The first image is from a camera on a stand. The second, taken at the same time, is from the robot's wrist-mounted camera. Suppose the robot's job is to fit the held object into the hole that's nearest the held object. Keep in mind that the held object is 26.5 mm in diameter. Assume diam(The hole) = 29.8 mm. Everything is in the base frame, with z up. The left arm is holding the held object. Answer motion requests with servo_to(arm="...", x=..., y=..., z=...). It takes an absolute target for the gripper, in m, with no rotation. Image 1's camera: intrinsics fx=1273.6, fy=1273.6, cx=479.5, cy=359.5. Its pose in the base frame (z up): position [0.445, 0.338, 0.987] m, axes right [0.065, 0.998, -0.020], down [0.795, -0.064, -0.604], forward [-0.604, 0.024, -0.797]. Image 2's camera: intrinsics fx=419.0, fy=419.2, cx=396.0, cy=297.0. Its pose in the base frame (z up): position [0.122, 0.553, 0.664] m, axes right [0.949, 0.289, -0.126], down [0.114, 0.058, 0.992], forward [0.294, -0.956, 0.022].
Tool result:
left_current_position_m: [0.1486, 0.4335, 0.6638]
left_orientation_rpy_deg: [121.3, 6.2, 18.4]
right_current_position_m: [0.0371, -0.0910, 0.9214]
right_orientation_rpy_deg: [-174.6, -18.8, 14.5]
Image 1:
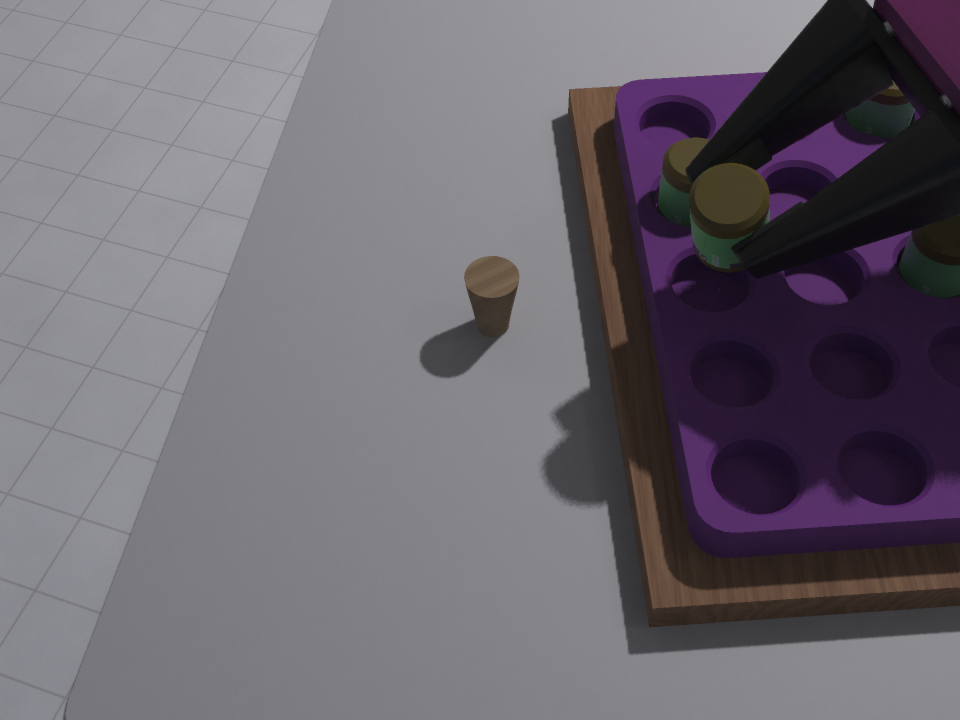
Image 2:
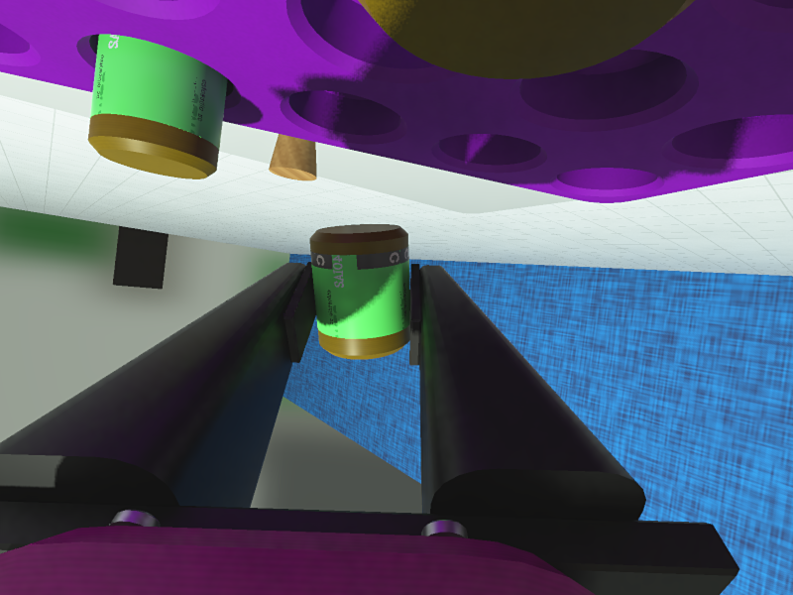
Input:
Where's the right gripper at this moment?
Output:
[0.0371, -0.0910, 0.9214]
